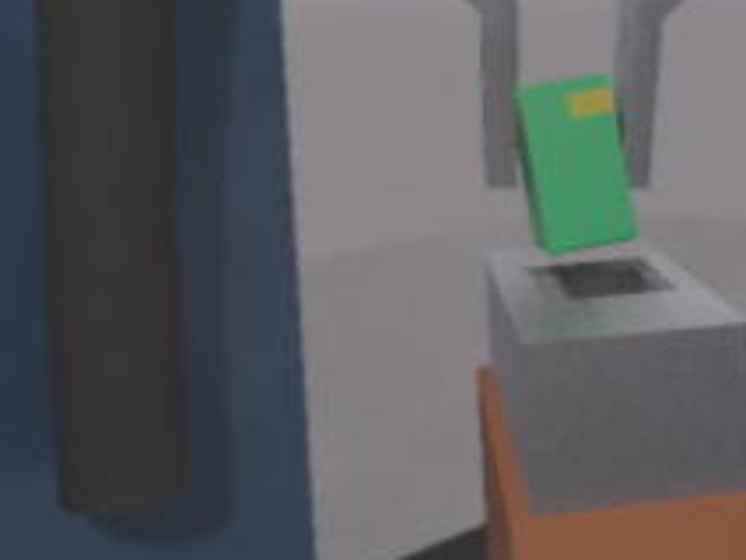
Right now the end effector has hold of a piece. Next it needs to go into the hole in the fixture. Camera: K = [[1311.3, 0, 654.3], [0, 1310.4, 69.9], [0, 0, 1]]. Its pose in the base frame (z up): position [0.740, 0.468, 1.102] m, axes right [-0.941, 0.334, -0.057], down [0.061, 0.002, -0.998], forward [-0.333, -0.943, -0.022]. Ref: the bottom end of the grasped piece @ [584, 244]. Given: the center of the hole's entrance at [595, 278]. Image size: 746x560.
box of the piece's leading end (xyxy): [539, 233, 634, 256]
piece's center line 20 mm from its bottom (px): [568, 155]
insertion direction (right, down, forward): [0.06, 1.00, 0.02]
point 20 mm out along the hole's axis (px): [590, 187]
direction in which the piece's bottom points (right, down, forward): [0.19, 0.98, -0.05]
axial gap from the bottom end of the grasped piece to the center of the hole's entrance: 7.2 mm
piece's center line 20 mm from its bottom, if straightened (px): [579, 154]
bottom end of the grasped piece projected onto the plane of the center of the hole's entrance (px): [586, 276]
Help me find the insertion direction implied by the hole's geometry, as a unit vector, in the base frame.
[0.00, 0.00, -1.00]
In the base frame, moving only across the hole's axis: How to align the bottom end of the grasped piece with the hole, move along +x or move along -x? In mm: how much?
1.1 mm -x
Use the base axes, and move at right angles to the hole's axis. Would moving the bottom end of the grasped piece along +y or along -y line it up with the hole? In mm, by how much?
Can't tell exactly from this view: probably between 6.0 mm -y and 5.0 mm +y. I'd look again from closer, or from another side.
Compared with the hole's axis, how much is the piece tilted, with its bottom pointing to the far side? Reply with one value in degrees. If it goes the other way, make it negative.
-5
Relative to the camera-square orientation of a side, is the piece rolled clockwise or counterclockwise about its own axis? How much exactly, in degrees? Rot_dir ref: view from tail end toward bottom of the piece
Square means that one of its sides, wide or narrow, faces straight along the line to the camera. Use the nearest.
6° counterclockwise
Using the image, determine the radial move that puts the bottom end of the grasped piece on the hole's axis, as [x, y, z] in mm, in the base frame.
[-1.1, 3.0, 0.0]
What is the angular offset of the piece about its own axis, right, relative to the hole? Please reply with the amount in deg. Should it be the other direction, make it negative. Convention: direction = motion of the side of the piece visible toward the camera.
0
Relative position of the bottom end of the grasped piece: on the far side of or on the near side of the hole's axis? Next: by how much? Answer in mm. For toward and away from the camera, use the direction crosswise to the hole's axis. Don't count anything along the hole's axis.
Unclear from this view: probably between 6.0 mm to the near side and 12.0 mm to the far side. A closer look or another angle would help.
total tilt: 9°
